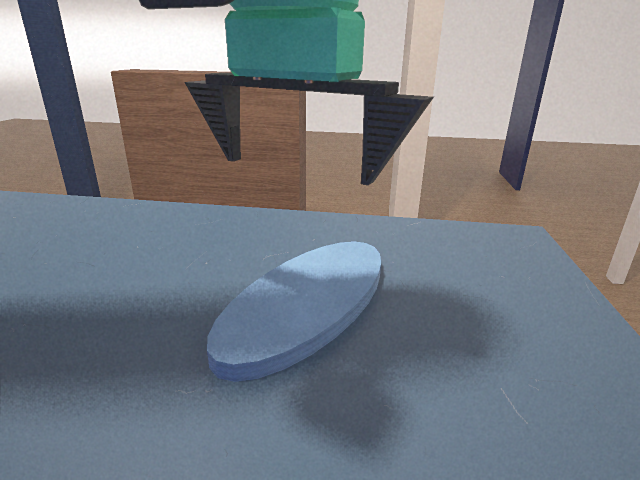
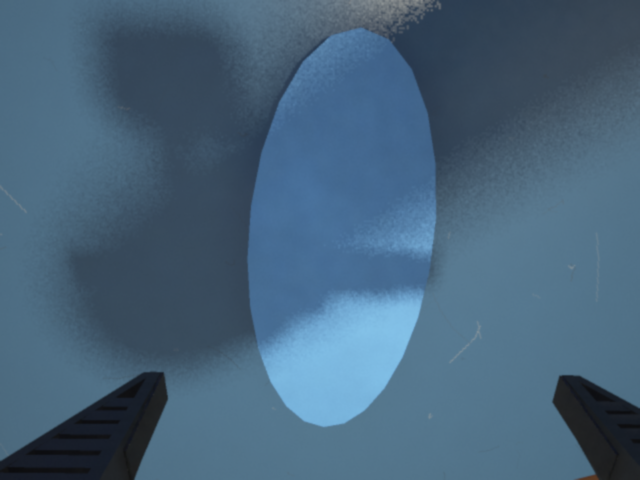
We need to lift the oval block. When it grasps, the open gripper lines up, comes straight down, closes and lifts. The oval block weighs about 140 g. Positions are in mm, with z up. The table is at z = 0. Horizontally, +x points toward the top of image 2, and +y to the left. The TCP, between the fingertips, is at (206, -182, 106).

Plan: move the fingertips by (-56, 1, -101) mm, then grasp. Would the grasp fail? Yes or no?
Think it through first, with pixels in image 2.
Open fingertips: (243, 334) and (432, 335)
Their height above the table: 5 mm
Way in: clear.
The fingers overlap it by 8 mm from their tips.
Width at the pads: 71 mm
Once gripped, the pads press on it about 10° from head-on.
Weight: about 140 g
Center of mass: (338, 258), 43 mm horizontally from the middle of where it's gripped
The pads can hold that.
Answer: No
